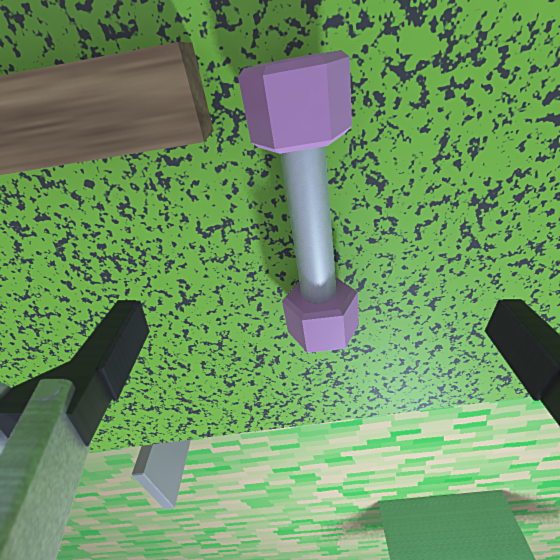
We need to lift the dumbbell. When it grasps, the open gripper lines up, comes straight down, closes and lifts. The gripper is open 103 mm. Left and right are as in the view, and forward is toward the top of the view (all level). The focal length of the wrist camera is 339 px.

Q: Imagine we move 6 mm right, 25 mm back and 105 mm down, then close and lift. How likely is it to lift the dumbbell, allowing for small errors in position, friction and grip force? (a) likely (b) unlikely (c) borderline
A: c

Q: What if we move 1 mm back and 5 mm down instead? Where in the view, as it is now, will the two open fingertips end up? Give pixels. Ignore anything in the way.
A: [152, 307] and [480, 307]

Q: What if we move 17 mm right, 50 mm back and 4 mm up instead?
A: [216, 424] and [493, 424]

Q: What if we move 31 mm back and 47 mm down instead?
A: [194, 301] and [416, 300]
